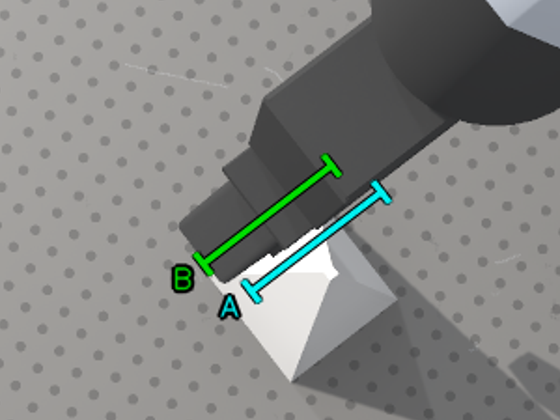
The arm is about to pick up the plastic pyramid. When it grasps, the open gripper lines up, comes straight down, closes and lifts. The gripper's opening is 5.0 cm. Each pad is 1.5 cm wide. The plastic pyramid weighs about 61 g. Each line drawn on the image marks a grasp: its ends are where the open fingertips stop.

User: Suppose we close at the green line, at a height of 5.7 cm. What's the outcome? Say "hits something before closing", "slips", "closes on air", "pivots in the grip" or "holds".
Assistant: closes on air
